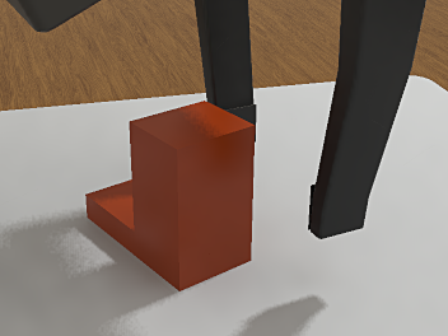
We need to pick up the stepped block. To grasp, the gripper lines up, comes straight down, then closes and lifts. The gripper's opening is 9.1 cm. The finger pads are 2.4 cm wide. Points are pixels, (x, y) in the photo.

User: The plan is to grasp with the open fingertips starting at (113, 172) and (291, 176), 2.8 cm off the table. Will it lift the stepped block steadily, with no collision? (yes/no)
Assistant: no
